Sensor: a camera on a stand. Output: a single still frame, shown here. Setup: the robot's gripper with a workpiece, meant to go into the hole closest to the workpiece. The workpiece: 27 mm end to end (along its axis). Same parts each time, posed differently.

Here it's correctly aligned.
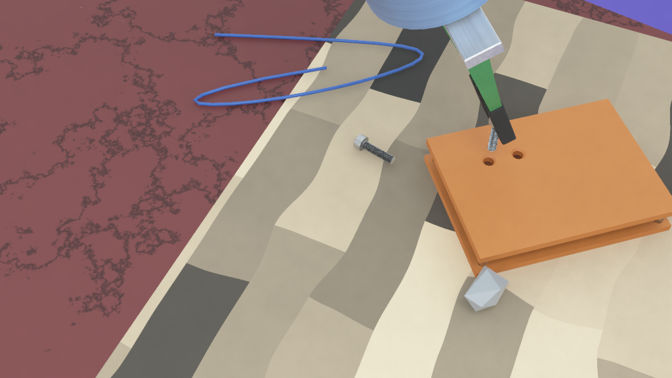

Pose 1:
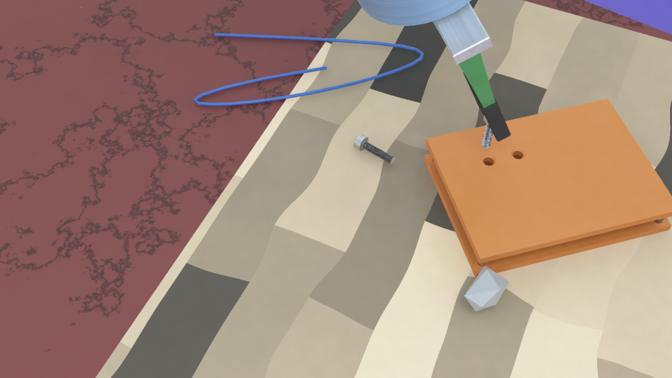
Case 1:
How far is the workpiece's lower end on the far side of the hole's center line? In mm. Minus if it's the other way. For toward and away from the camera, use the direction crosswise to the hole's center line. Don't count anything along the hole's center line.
1.5
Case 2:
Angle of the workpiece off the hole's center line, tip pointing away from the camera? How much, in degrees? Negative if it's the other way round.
0.1
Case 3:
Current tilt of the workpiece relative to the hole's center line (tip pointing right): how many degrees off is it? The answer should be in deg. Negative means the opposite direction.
-1.4
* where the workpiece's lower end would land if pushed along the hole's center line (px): (483, 157)

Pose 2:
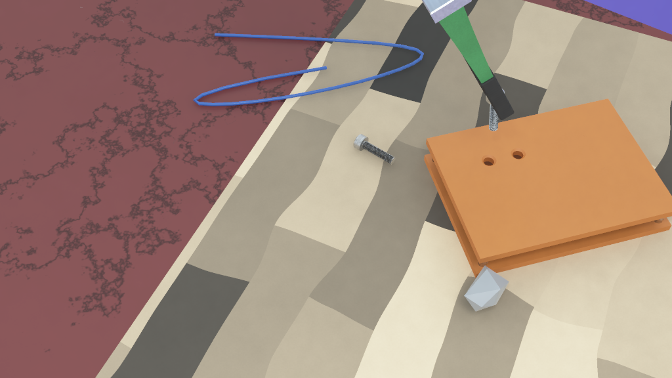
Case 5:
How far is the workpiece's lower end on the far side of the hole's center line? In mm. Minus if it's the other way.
-1.0
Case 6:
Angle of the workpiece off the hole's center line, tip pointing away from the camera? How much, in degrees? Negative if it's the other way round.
-1.8
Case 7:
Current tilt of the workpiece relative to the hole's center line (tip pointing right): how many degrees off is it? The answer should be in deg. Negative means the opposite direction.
6.2
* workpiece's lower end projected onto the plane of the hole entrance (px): (486, 161)
